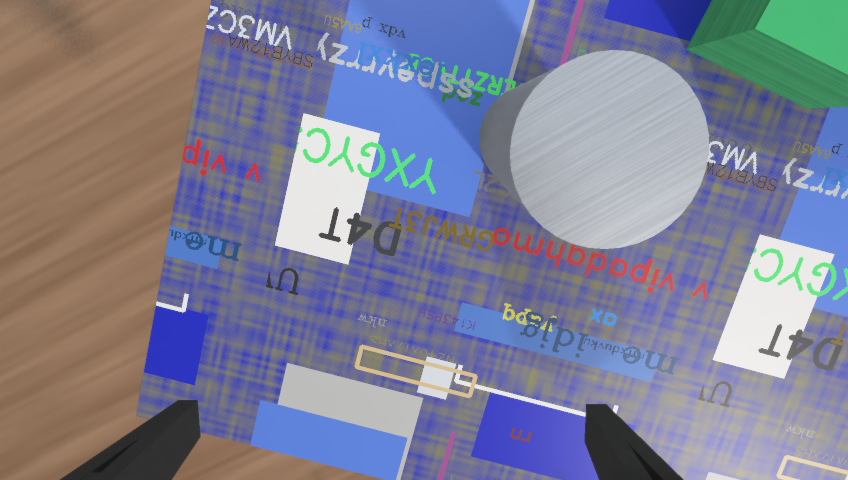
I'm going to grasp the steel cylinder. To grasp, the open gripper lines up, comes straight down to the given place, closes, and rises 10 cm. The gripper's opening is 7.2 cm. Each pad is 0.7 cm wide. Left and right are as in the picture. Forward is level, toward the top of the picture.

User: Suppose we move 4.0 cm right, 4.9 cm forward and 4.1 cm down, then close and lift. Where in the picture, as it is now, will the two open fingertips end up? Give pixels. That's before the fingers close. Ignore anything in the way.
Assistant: (420, 145) and (730, 144)

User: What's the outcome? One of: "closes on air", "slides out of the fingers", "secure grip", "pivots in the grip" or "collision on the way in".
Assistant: secure grip
